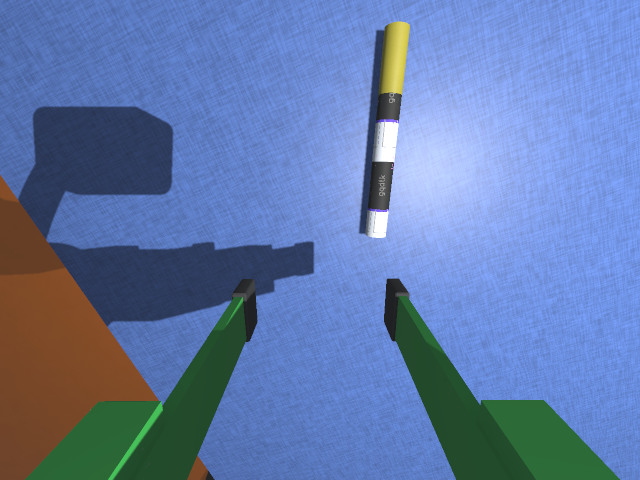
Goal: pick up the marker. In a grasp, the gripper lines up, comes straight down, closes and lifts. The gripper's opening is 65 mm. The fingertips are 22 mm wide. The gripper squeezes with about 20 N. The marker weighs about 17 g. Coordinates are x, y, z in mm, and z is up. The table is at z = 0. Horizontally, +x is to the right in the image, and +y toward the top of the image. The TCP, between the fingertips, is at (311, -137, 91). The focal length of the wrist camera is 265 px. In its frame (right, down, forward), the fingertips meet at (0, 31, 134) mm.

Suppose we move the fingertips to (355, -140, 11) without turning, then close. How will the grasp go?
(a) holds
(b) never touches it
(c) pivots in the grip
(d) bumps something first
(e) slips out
b

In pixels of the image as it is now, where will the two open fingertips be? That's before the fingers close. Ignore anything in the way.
(334, 255) and (416, 254)

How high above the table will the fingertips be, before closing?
11 mm

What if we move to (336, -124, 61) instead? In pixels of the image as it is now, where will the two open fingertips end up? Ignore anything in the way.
(307, 257) and (415, 257)

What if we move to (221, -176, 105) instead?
(72, 385) and (203, 385)

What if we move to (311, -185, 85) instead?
(264, 372) and (376, 371)
